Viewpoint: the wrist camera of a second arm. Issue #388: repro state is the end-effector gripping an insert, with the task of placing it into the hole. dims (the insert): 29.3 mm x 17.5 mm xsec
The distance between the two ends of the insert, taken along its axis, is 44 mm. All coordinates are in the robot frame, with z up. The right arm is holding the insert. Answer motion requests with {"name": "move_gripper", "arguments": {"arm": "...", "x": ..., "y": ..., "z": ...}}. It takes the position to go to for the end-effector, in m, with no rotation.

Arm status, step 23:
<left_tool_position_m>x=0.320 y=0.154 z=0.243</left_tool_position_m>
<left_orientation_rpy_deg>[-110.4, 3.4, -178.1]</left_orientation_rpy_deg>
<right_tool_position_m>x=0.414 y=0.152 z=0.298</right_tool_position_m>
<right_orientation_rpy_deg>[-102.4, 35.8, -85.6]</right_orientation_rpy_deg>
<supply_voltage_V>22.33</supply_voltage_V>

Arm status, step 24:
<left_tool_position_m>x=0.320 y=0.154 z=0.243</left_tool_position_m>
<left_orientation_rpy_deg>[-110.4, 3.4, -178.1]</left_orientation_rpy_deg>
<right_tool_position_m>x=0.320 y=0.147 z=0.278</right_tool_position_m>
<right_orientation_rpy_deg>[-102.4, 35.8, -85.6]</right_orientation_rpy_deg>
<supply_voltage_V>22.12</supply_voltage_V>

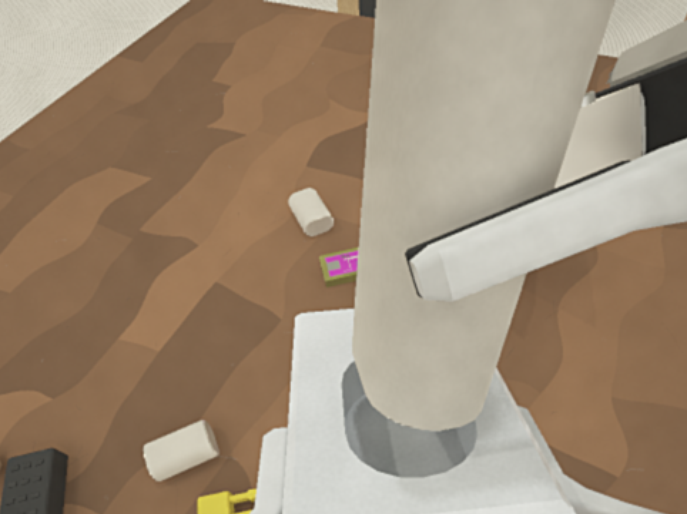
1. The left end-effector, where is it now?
x=0.320 y=0.154 z=0.243
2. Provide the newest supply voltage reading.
22.12 V
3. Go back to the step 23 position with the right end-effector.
{"name": "move_gripper", "arguments": {"arm": "right", "x": 0.414, "y": 0.152, "z": 0.298}}
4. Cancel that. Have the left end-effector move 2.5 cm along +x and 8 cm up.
{"name": "move_gripper", "arguments": {"arm": "left", "x": 0.345, "y": 0.154, "z": 0.323}}
